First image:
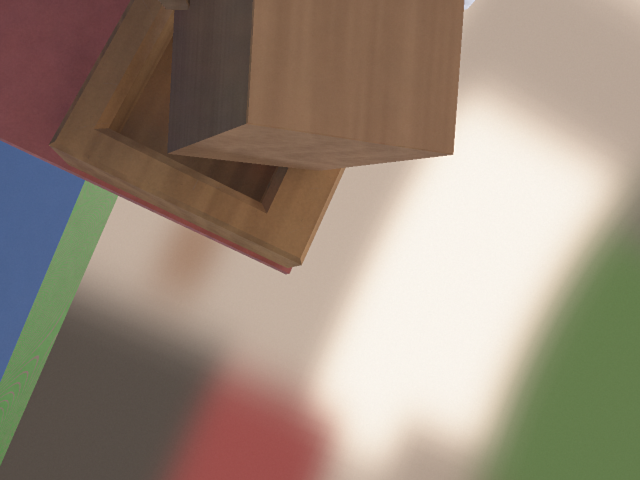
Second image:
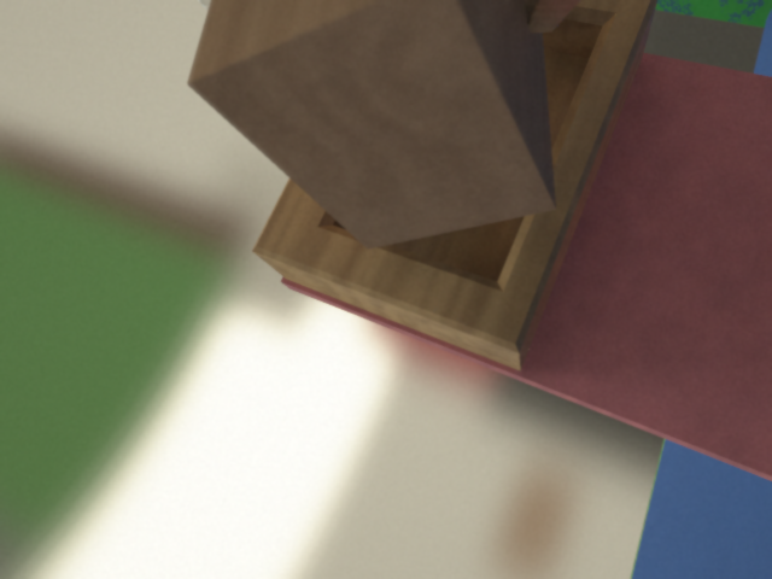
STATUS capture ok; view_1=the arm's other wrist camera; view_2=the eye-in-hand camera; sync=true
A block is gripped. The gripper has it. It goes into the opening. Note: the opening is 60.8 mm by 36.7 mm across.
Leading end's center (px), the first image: (255, 25)
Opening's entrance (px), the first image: (246, 48)
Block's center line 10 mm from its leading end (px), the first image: (274, 10)
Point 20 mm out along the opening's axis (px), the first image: (256, 3)
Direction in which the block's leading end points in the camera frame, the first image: [-0.47, -0.06, 0.88]
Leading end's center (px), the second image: (456, 101)
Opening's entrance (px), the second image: (466, 120)
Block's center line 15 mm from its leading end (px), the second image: (424, 44)
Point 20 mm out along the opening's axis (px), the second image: (455, 54)
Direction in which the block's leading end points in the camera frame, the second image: [0.47, 0.41, 0.78]
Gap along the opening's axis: 8.5 mm
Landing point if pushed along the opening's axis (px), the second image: (461, 126)
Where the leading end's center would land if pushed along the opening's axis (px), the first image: (251, 43)
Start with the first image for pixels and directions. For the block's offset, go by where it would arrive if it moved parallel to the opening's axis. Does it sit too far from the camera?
Yes.
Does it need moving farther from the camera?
No.
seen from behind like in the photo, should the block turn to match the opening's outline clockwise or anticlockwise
clockwise
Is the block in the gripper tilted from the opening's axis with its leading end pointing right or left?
Left
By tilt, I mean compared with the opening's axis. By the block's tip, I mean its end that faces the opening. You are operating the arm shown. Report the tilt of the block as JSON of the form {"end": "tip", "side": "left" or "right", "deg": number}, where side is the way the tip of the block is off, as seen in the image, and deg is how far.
{"end": "tip", "side": "left", "deg": 16.4}
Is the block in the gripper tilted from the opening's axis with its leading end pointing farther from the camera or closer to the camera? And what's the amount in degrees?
4.9° farther
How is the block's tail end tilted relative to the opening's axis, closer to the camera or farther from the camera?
Closer
